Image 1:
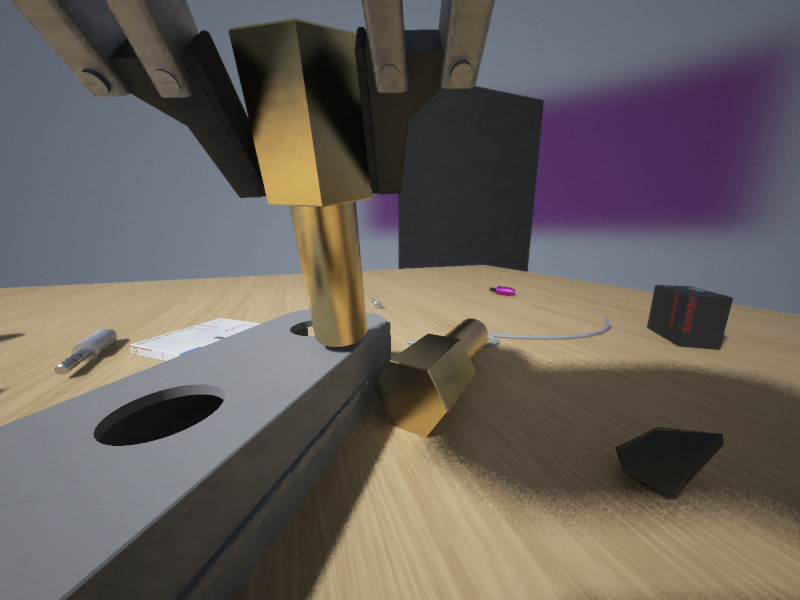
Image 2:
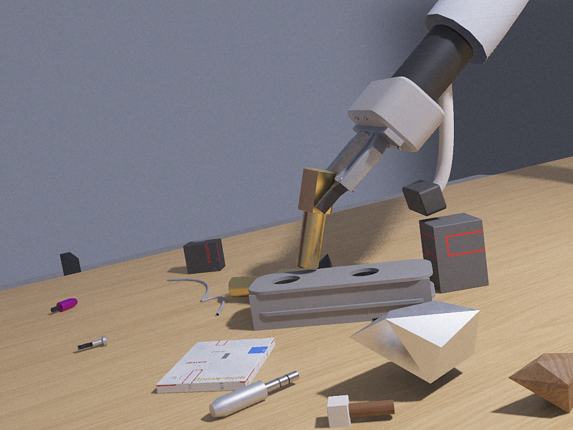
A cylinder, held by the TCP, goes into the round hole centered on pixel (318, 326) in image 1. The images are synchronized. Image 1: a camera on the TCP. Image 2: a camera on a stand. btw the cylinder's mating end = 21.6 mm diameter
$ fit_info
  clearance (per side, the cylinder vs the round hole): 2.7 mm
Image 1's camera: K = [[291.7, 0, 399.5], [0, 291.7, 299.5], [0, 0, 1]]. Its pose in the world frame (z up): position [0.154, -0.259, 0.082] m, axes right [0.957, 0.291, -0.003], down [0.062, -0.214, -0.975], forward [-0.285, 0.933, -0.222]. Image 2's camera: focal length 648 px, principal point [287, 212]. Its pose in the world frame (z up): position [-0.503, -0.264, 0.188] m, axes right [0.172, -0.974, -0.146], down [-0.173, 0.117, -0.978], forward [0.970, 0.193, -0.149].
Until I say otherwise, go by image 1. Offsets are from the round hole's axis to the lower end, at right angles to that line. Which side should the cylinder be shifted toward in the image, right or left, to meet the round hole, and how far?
Left, 10 mm
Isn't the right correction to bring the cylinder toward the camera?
No
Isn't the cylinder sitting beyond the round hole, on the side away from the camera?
No
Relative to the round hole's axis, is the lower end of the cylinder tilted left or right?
right
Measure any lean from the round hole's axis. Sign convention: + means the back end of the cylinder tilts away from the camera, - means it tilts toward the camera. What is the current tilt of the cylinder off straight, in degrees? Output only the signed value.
-15
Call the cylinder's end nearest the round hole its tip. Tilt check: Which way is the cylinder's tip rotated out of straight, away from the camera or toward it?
The tip is rotated 15° away from the camera.
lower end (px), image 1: [341, 334]
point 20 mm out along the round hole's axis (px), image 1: [315, 287]
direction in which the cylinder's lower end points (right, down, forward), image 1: [0.02, 0.87, 0.48]
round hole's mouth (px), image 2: [285, 279]
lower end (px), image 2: [307, 267]
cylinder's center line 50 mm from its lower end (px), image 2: [314, 216]
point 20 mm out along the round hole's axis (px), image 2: [282, 259]
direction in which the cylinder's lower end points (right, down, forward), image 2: [-0.13, 0.98, 0.13]
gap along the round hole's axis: 4 mm
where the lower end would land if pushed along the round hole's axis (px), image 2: [307, 271]
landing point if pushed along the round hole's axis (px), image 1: [342, 344]
